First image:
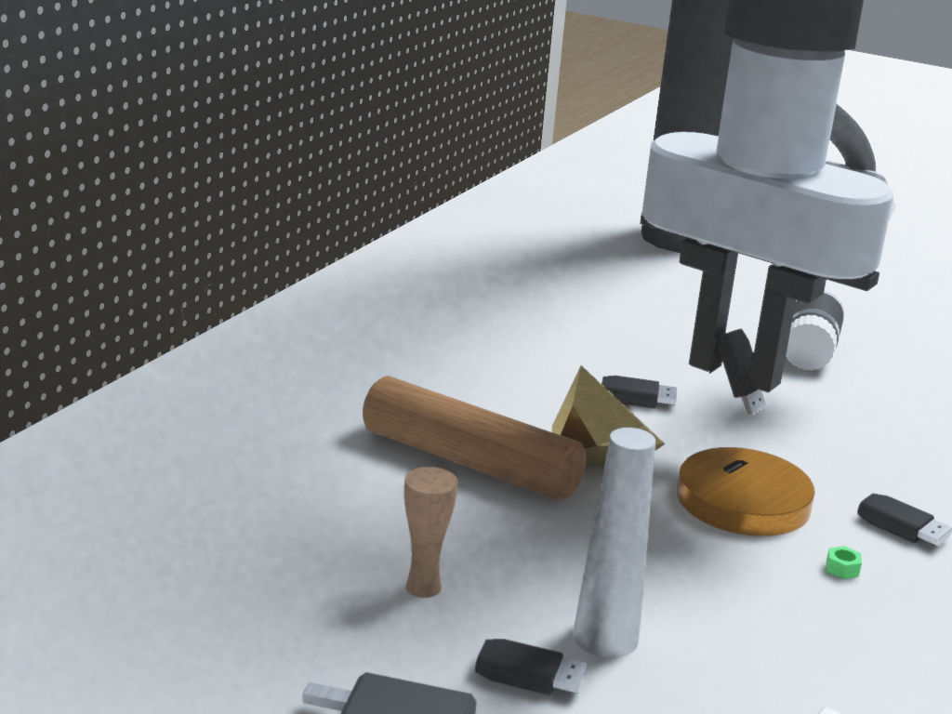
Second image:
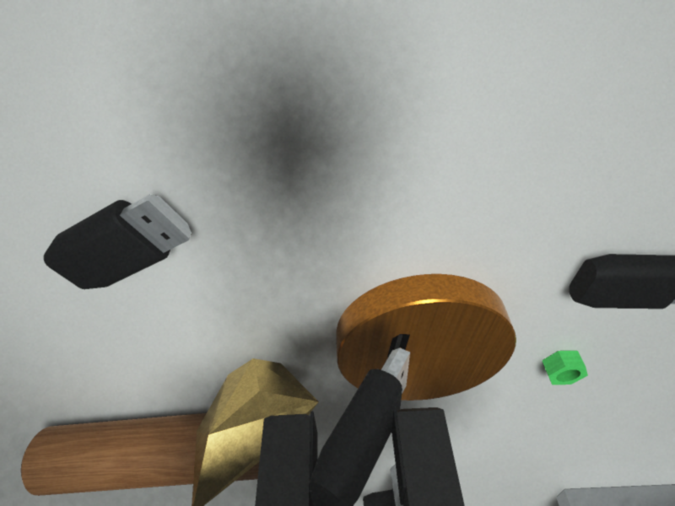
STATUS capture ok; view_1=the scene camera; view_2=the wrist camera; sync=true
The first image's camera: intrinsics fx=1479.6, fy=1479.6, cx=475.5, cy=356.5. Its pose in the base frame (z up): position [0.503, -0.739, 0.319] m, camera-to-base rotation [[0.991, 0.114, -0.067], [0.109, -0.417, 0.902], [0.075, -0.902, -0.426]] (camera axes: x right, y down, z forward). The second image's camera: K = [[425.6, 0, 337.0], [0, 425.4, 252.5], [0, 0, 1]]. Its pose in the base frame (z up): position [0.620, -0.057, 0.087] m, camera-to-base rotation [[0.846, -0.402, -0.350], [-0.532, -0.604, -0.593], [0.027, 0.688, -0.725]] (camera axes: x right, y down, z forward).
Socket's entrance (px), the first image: [734, 466]
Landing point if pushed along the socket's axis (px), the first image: [748, 447]
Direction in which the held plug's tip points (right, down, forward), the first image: [0.31, 0.95, 0.05]
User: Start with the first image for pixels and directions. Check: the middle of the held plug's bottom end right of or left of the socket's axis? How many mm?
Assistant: Right, 4.8 mm
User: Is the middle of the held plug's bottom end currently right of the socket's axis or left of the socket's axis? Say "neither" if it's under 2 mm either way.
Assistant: Right
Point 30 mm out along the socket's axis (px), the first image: [745, 405]
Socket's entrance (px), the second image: [397, 347]
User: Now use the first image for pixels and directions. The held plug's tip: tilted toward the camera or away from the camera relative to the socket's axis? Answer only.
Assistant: Toward
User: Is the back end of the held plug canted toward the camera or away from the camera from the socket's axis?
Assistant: Away
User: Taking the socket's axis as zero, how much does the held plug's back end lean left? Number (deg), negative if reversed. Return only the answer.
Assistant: 27
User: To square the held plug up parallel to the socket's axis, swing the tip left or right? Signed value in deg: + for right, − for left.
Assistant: -27
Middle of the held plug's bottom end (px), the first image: [755, 411]
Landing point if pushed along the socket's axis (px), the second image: [391, 308]
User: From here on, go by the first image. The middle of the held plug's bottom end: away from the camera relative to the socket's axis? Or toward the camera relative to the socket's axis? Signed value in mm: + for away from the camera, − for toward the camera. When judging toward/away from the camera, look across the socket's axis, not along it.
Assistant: 19.4
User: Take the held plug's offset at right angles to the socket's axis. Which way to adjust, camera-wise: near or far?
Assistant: Near.
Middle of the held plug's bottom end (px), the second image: [400, 365]
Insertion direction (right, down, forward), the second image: [-0.03, -0.69, 0.73]
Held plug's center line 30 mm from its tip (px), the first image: [734, 347]
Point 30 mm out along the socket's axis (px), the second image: [412, 444]
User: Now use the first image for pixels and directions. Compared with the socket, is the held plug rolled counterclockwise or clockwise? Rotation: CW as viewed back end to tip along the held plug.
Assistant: Counterclockwise
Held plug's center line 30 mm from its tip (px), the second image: [341, 472]
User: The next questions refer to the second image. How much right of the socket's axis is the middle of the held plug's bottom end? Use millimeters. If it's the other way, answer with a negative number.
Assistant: -0.1
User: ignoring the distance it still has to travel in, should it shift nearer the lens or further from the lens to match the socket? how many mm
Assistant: further from the lens, 20.0 mm
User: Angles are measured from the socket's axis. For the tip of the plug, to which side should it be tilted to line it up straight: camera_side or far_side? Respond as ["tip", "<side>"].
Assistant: ["tip", "camera_side"]
